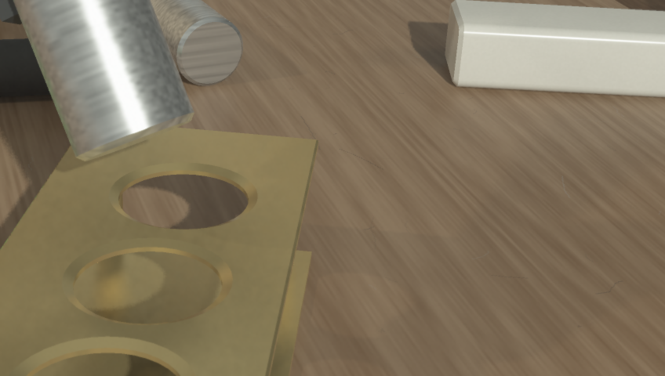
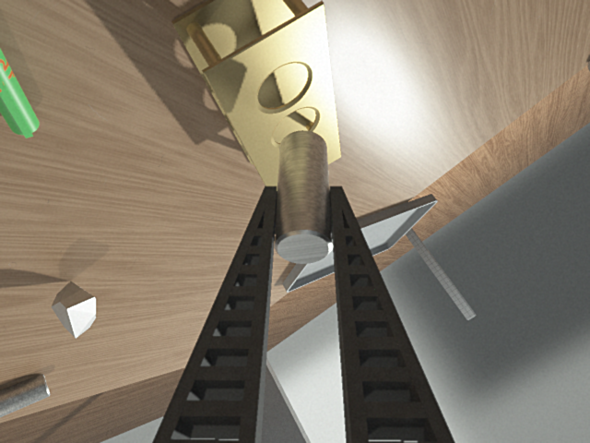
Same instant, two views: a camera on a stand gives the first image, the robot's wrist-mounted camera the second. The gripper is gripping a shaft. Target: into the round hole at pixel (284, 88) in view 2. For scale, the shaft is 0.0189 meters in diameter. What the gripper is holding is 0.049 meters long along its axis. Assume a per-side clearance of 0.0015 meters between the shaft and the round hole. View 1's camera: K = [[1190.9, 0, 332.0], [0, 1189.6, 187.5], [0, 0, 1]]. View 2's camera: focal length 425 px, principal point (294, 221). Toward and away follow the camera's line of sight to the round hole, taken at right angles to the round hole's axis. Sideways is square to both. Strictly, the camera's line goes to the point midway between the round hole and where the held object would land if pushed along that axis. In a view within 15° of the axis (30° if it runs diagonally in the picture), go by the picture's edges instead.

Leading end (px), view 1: (138, 140)
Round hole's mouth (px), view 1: (183, 194)
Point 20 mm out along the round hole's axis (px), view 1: (184, 83)
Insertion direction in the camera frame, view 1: [-0.06, 0.89, 0.44]
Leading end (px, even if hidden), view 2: (303, 147)
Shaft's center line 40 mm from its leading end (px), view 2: (303, 227)
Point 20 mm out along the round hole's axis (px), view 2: (311, 127)
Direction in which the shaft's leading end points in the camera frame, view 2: [0.01, -0.78, 0.62]
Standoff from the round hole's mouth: 16.6 mm
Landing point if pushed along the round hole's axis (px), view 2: (283, 117)
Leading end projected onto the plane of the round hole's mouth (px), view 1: (139, 237)

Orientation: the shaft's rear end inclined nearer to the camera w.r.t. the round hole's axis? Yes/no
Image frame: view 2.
Yes

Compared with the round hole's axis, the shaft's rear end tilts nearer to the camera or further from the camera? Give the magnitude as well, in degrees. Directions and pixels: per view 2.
Nearer, 26 degrees

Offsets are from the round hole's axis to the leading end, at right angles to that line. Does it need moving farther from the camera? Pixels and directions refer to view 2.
No.

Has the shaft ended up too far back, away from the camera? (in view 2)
Yes

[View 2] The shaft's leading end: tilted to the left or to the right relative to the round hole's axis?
Right

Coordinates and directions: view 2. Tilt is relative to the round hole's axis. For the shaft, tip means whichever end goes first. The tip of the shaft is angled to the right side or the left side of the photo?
It is angled to the right side.
